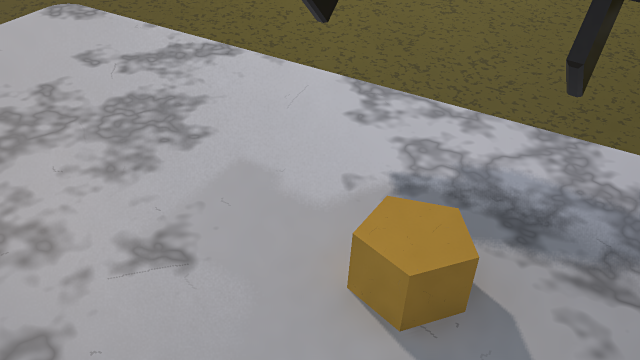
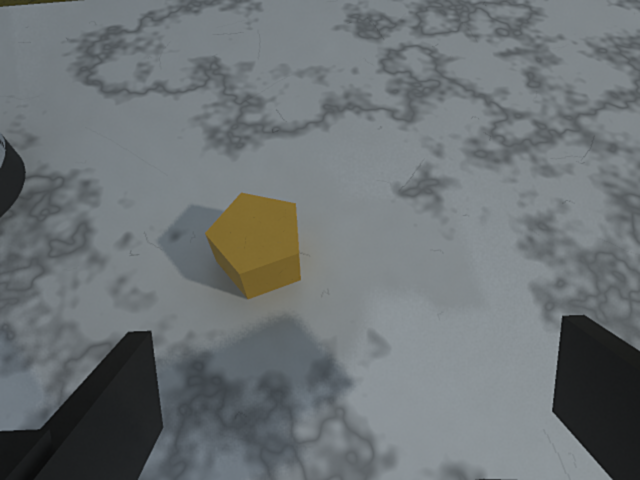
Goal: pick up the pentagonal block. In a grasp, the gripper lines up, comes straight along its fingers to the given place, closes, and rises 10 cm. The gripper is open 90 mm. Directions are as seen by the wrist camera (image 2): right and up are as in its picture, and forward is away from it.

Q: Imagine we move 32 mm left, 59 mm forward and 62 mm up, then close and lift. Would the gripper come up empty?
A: Yes.
